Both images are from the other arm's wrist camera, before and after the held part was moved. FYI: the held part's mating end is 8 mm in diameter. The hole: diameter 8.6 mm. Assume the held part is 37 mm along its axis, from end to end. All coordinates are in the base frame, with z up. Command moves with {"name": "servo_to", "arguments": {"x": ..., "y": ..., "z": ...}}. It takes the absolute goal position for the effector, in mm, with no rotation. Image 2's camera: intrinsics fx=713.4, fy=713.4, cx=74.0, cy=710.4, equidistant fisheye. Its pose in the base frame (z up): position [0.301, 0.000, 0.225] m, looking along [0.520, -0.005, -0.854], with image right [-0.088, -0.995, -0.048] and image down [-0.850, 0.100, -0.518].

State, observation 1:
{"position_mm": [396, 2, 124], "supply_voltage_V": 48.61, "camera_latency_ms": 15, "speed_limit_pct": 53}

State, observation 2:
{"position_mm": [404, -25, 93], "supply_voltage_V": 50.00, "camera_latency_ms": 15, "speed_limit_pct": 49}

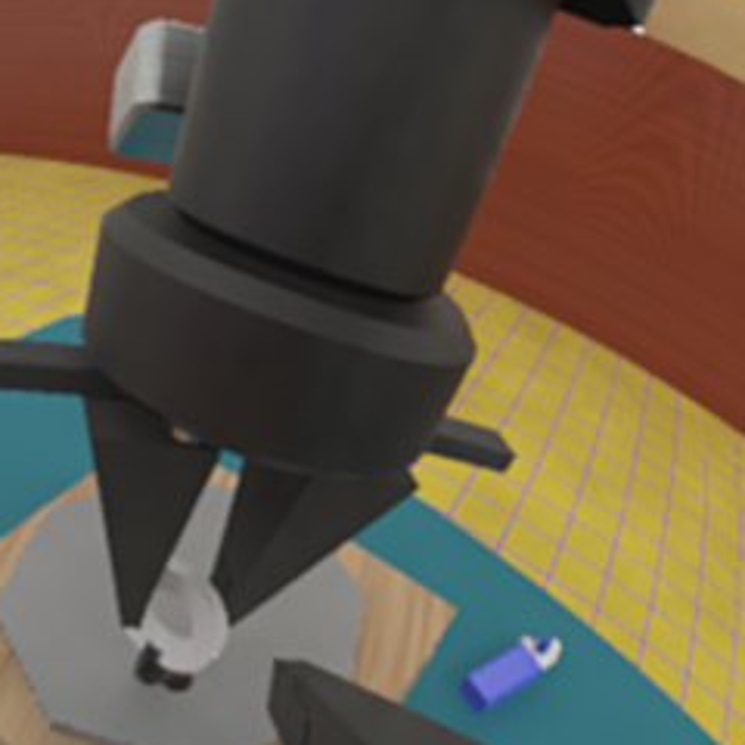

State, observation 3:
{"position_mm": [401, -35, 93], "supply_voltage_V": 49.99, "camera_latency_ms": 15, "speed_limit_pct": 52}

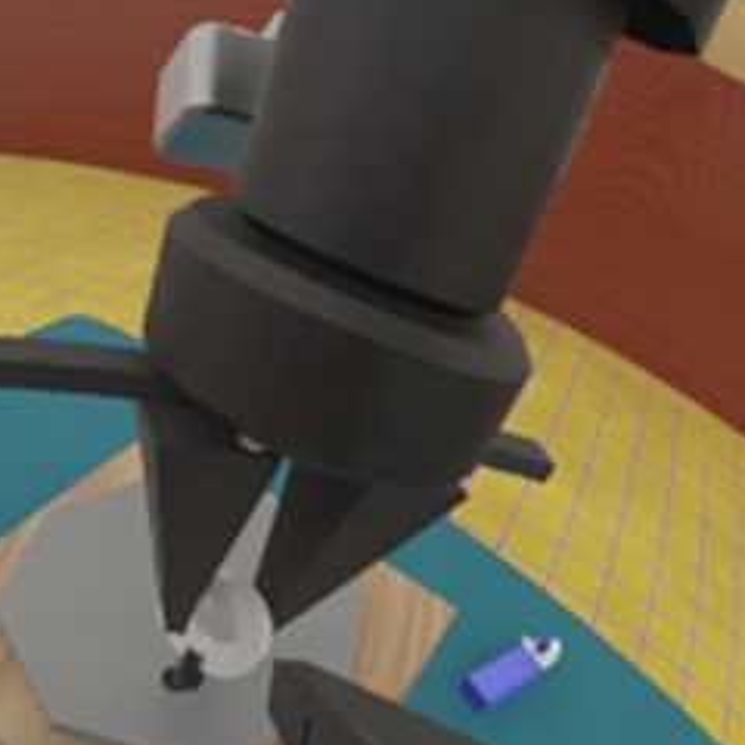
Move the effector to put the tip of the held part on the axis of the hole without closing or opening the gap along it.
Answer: {"name": "servo_to", "arguments": {"x": 402, "y": -33, "z": 93}}
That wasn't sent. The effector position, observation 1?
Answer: [396, 2, 124]
